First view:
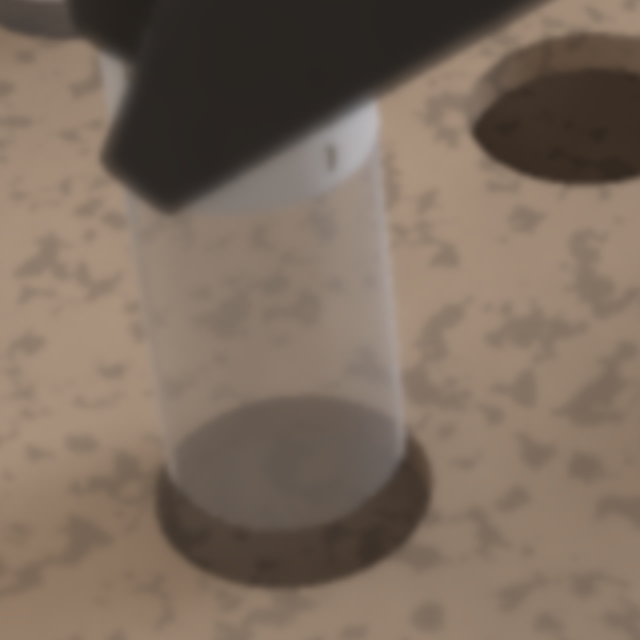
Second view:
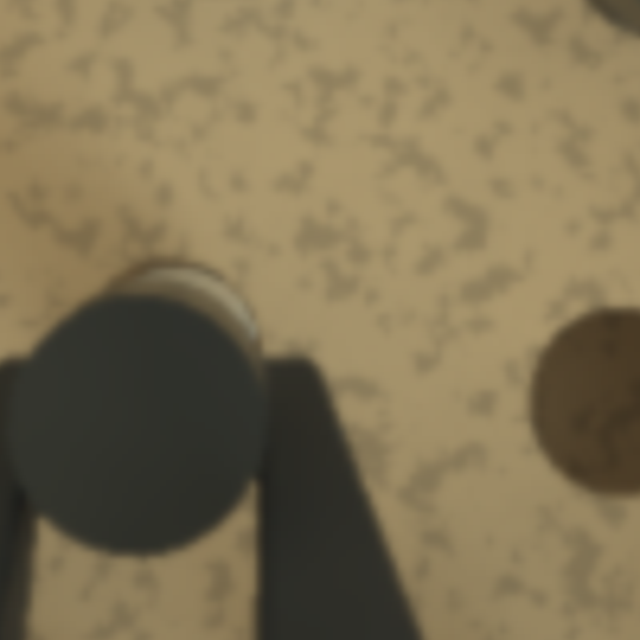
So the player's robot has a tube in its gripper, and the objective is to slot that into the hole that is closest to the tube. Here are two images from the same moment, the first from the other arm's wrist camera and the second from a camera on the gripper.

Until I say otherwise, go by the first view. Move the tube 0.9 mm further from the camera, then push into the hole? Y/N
No. That move goes the wrong way. Move the tube 0.9 mm nearer to the camera. Then guide it straight in.
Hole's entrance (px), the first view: (293,489)
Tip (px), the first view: (286,454)
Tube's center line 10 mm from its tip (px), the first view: (269,318)
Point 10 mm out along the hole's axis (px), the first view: (277,355)
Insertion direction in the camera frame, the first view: [0.06, 0.72, 0.69]
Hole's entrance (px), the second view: (168,354)
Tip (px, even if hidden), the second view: (175,349)
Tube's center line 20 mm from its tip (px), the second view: (161,377)
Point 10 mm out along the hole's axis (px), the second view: (161,367)
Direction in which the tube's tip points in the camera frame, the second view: [-0.01, 0.13, 0.99]
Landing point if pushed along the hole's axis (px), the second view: (176,347)
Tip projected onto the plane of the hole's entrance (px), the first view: (289,478)
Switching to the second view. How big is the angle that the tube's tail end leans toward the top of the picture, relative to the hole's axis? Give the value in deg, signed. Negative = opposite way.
0
